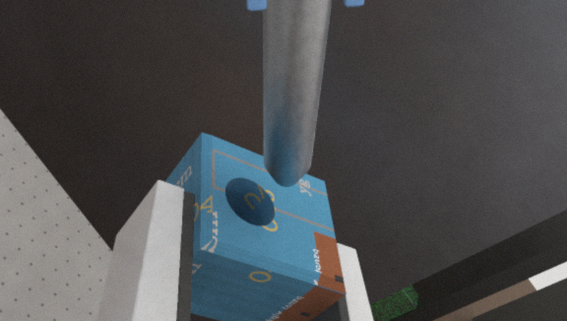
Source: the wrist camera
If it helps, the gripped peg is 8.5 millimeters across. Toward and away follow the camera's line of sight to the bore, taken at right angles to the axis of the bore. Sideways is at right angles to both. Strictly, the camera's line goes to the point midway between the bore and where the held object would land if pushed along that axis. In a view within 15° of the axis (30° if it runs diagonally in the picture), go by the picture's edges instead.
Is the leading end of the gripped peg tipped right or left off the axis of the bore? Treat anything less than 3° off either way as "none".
right

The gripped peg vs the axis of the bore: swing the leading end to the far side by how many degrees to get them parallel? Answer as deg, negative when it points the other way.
-28

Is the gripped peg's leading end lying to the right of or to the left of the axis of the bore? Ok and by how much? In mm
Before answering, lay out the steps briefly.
Leading end at [286, 175], bore at [250, 201]
Gap along the axis ≈ 9.4 mm
Pushed straight in, it lands at [258, 204]
Its miss has a component of 8.2 px right
Scale that way ≈ 5.2 px/mm
Offset = 8.2 / 5.2 = 1.6 mm
So: right, 1.6 mm
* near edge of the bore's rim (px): [237, 215]
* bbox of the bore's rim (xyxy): [225, 177, 274, 226]
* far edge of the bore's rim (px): [262, 188]
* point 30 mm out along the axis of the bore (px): [350, 94]
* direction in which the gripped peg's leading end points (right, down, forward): [0.02, 0.56, 0.83]
